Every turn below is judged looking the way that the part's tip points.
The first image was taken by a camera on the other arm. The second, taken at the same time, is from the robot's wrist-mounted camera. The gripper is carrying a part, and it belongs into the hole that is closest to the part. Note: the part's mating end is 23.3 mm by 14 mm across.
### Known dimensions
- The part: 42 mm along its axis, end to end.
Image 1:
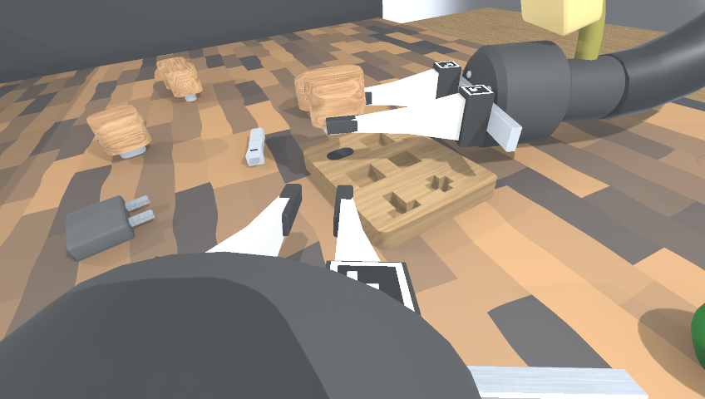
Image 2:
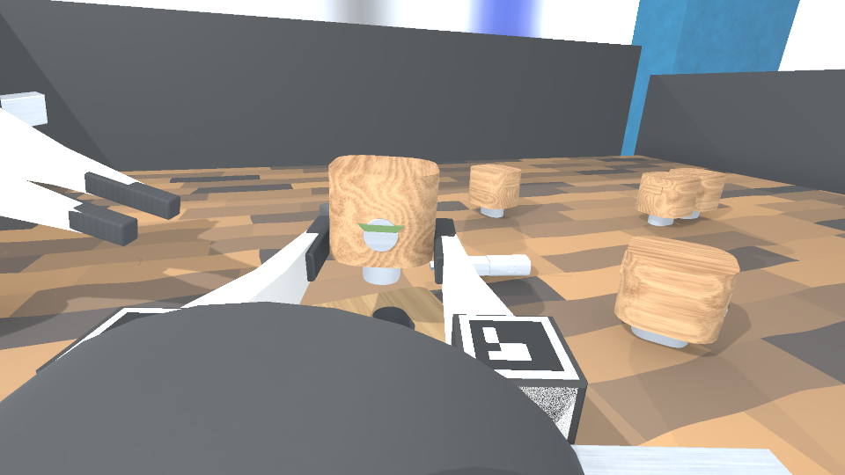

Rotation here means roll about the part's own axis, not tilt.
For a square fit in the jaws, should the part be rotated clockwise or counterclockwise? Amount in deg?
2° clockwise
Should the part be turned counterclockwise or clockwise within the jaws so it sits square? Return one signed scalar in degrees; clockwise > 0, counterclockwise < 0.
2
